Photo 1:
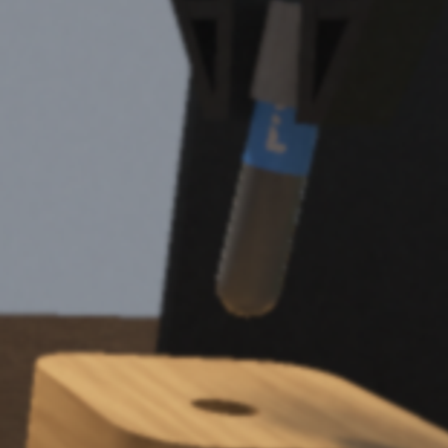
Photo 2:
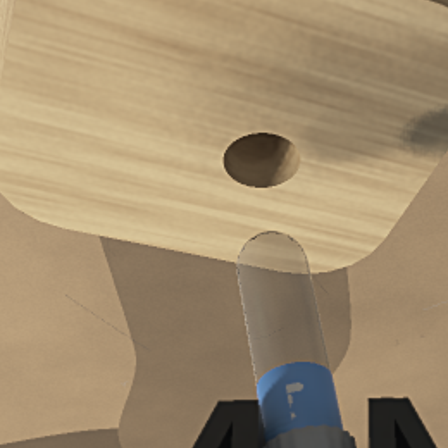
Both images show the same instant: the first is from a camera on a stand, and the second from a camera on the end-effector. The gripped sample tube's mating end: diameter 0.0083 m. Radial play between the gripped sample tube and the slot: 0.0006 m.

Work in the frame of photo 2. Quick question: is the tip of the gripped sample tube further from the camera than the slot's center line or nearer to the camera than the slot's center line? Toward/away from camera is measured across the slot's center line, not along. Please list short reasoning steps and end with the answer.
Photo 2: tip at (267, 240), slot at (261, 161)
Photo 1: tip at (242, 314), slot at (225, 407)
Let g be the gap along the axis, d the offset away from photo 2's camera, and s the offset to the right in photo 2
s ≈ 0.0 mm
In photo 2 it looks 8.8 mm out along the axis: 0.74 g + 0.67 d = 8.8
In photo 1 it looks 12.6 mm out along the axis: 0.98 g - 0.16 d - 0.14 s = 12.6
Solving: g = 12.7 mm, d = -0.9 mm
Answer: nearer
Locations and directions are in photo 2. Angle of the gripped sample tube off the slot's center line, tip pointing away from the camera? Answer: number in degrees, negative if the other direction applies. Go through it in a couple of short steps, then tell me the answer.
If it were straight, the gripped sample tube would be seen about 52° from end-on
It's seen about 50° from end-on
Its tail end leans 52 - 50 = 2° nearer to the camera, so its tip points further from the camera
Answer: 2
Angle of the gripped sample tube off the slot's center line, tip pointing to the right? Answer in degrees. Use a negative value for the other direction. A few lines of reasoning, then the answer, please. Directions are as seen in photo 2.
Tip at (267, 240)
20 mm back along its center line: (294, 384)
If it were straight, that would be at (278, 388)
The difference has a component of 16.8 px to the right
At about 9.16 px/mm, that's 16.8 / 9.16 = 1.8 mm
Its tail end leans asin(1.8 / 20) = 5° that way, so its tip points to the left
Answer: -5
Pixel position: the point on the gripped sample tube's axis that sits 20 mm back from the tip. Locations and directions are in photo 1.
(275, 167)
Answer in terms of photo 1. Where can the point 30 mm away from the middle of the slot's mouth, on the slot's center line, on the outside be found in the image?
(254, 185)
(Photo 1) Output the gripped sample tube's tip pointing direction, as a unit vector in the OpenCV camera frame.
[-0.18, 0.96, 0.23]
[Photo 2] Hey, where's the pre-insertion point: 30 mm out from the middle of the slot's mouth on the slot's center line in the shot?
(277, 371)
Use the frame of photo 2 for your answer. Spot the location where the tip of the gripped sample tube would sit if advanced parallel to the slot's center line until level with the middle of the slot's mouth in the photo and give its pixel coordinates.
(261, 155)
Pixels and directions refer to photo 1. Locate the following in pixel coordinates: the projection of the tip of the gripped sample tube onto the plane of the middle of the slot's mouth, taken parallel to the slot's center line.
(230, 406)
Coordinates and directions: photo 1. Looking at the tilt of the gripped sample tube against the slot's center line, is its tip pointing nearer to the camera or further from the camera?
further
